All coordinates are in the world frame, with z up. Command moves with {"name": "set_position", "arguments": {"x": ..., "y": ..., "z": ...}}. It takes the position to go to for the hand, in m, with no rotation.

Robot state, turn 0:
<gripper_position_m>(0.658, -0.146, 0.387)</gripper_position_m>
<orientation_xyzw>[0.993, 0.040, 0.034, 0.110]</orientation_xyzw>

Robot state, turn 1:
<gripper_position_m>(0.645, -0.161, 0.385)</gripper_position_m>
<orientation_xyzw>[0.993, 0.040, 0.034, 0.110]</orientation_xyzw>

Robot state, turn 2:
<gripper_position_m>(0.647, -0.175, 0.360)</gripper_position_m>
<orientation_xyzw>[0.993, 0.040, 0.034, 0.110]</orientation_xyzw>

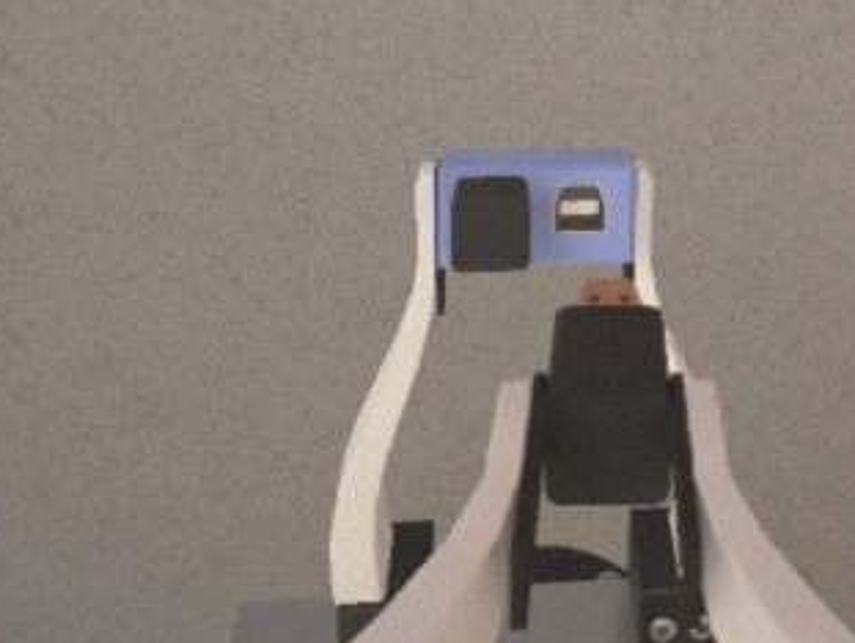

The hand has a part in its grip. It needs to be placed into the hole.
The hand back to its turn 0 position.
{"name": "set_position", "arguments": {"x": 0.658, "y": -0.146, "z": 0.387}}
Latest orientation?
[0.993, 0.040, 0.034, 0.110]
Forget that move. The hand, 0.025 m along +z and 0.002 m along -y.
{"name": "set_position", "arguments": {"x": 0.647, "y": -0.177, "z": 0.385}}
